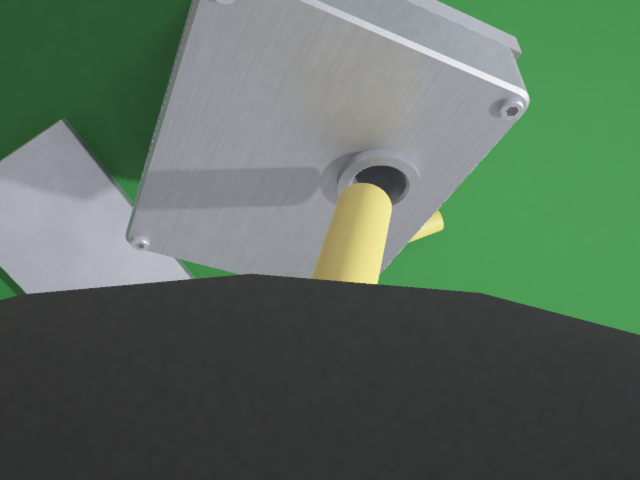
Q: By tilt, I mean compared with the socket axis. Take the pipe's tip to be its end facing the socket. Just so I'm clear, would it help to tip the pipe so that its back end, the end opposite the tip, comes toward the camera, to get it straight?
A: No
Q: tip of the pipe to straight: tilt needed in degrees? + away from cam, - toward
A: -15.2°
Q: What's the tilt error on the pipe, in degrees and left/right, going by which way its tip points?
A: 9.9° right
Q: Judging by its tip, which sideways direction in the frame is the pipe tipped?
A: Right
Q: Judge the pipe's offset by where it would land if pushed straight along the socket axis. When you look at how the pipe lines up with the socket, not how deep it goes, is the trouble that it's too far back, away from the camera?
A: No
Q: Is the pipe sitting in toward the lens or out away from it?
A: in
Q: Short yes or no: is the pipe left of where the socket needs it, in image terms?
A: Yes
